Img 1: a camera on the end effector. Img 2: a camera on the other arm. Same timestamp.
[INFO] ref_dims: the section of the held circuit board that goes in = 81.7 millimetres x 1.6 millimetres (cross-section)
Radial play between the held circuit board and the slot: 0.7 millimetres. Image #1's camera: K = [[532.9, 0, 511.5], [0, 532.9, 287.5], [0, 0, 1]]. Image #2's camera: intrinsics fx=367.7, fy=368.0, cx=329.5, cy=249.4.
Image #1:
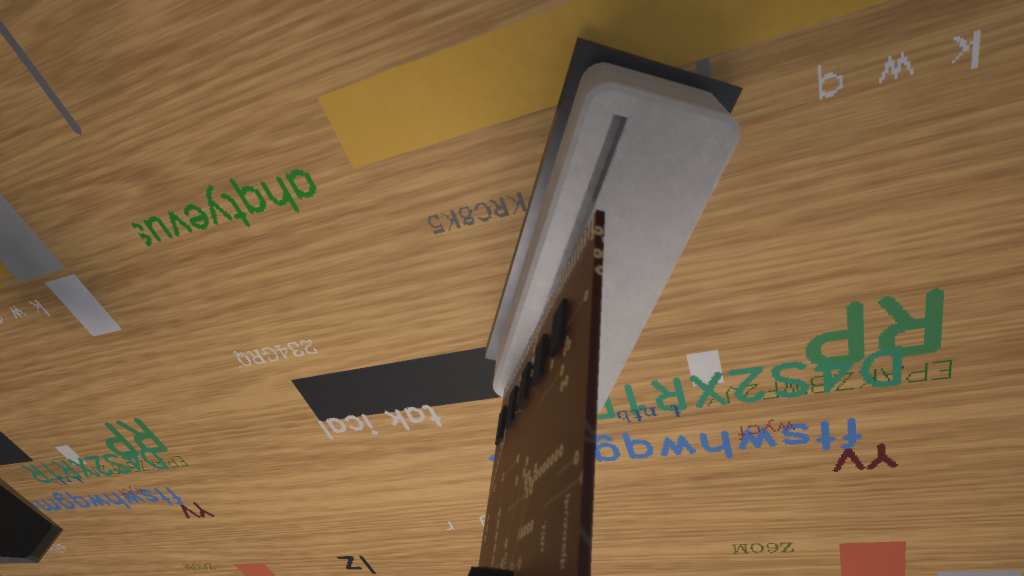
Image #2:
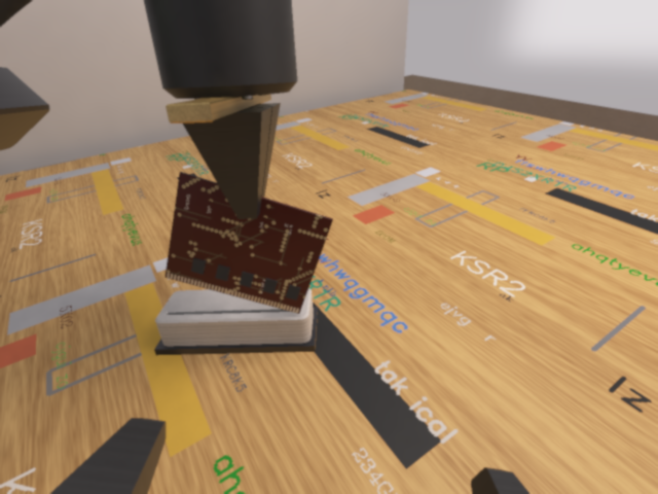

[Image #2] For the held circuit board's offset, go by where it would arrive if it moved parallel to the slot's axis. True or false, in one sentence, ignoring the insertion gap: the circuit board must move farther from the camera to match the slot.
True, it must move farther from the camera.
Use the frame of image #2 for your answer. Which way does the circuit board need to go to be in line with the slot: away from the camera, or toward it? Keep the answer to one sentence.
It needs to go away from the camera.
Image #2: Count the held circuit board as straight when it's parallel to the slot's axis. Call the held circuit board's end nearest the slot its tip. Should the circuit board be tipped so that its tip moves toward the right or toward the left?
Its tip should move toward the right.
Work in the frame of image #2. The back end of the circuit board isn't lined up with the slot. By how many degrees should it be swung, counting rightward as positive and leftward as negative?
-20°
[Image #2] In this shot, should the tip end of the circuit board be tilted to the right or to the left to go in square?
It should be tilted to the right.
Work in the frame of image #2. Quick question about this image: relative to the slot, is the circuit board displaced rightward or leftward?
It's displaced rightward.
